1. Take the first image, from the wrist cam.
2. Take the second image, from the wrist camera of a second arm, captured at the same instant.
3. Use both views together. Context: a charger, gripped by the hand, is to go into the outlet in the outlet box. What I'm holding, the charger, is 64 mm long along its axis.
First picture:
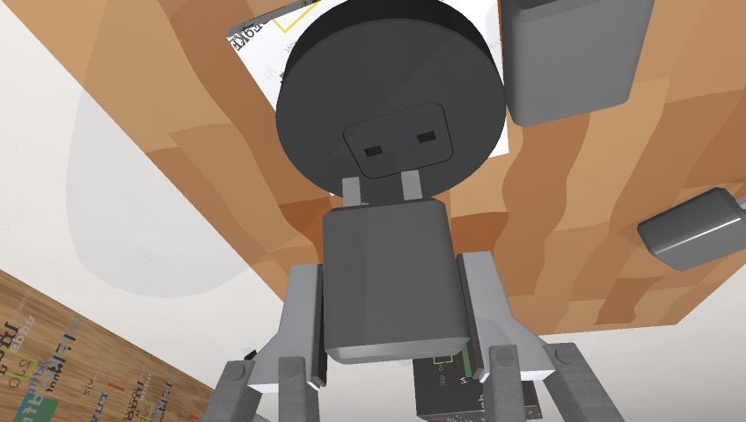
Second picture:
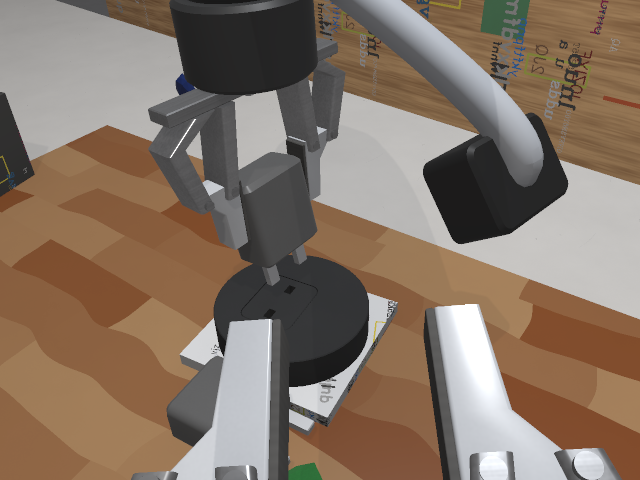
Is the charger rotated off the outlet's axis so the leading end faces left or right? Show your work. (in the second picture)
Leading end at (287, 271)
50 mm back along its center line: (265, 192)
If it were straight, that would be at (281, 196)
The difference has a component of 16.6 px left
At about 1.96 px/mm, that's 16.6 / 1.96 = 8.5 mm
Its back end leans asin(8.5 / 50) = 10° that way, so its leading end points right
Answer: Right
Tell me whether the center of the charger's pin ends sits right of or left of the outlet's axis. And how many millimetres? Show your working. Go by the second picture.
Leading end at (287, 271), outlet at (279, 301)
Gap along the axis ≈ 16.2 mm
Pushed straight in, it lands at (289, 293)
Its miss has a component of 10.1 px right
Scale that way ≈ 1.76 px/mm
Offset = 10.1 / 1.76 = 5.7 mm
Answer: Right, 5.7 mm
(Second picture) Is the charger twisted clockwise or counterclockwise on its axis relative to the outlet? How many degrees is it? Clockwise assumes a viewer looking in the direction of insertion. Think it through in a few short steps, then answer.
Across its leading end, its midline runs from (270, 285) to (304, 258)
Matched to the outlet, that would run from (274, 286) to (300, 257)
So it's rolled about 13° clockwise
Answer: Clockwise, 13°
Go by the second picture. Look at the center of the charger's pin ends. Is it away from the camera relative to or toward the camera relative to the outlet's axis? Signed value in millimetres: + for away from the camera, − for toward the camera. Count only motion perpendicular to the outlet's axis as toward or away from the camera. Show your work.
The second picture: leading end at (287, 271), outlet at (279, 301)
The first picture: leading end at (380, 176), outlet at (399, 144)
Let g be the gap along the axis, d the offset away from the second picture's camera, and s the offset to the right in the second picture
s ≈ 5.8 mm
In the second picture it looks 15.9 mm out along the axis: 0.74 g + 0.68 d - 0.01 s = 15.9
In the first picture it looks -8.3 mm across the axis (right is positive): -0.7 d - 0.72 s = -8.3
Solving: g = 16.2 mm, d = 5.9 mm
Answer: 5.9
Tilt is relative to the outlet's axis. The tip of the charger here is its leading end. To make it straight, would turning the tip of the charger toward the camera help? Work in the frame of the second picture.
No
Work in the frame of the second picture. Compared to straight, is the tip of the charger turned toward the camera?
Yes
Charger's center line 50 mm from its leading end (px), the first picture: (393, 310)
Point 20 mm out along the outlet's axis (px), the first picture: (402, 181)
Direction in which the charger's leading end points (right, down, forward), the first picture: [-0.07, -0.89, 0.45]
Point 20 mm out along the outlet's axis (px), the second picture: (277, 274)
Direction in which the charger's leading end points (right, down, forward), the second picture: [0.21, 0.84, 0.50]
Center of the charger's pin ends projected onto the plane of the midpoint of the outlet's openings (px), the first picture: (379, 146)
